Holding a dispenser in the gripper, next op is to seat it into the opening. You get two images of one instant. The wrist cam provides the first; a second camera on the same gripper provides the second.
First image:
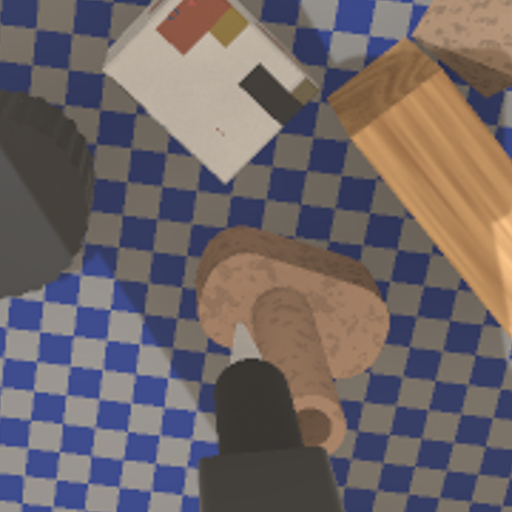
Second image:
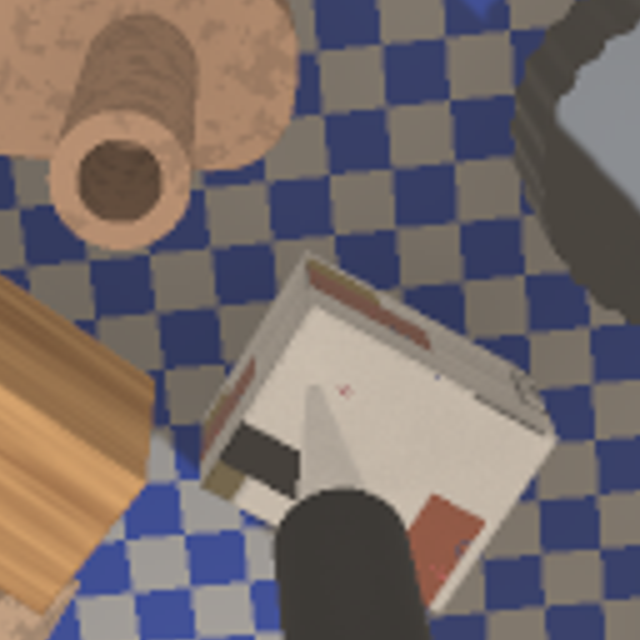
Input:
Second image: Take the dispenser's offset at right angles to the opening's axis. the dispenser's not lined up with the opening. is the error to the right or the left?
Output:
to the right
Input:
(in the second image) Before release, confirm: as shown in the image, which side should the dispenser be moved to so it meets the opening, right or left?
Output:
Left
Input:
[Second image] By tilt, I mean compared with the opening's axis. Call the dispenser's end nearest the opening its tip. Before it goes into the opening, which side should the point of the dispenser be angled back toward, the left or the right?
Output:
It should be angled back toward the right.
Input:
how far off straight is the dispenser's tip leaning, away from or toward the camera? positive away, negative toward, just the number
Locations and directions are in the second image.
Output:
-5°
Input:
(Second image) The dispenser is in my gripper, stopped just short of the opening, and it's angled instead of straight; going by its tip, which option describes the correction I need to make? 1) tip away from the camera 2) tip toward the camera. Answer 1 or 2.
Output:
1
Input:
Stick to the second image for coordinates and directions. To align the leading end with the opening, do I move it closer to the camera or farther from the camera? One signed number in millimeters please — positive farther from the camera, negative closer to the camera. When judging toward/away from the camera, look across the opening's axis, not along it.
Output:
-23.3
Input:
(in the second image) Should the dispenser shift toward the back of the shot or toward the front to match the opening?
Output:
Toward the front
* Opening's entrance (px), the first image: (309, 428)
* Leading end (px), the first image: (240, 326)
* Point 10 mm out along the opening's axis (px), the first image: (314, 451)
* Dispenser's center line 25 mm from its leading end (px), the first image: (247, 370)
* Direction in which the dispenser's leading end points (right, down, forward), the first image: [0.03, -0.25, 0.97]
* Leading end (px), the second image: (314, 391)
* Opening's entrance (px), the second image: (119, 181)
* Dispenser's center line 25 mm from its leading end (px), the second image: (331, 493)
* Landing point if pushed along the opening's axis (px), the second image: (311, 369)
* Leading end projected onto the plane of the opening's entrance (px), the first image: (238, 313)
